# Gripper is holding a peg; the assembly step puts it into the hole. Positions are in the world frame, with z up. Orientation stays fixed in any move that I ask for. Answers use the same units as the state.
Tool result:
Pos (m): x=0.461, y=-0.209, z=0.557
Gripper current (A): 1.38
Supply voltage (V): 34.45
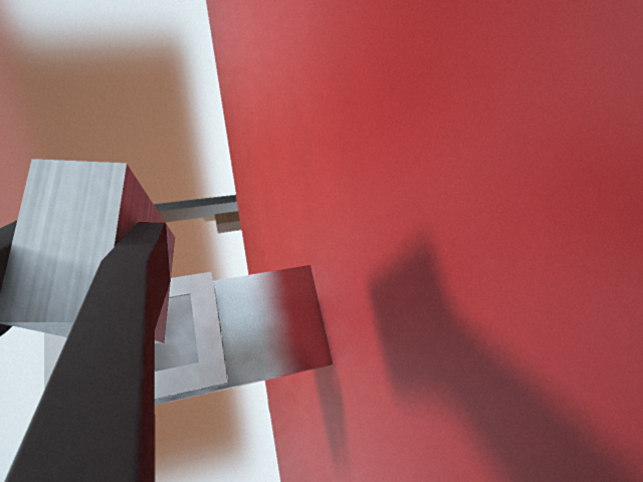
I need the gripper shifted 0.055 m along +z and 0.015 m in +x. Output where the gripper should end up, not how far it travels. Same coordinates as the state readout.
x=0.476, y=-0.209, z=0.612

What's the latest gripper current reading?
1.38 A
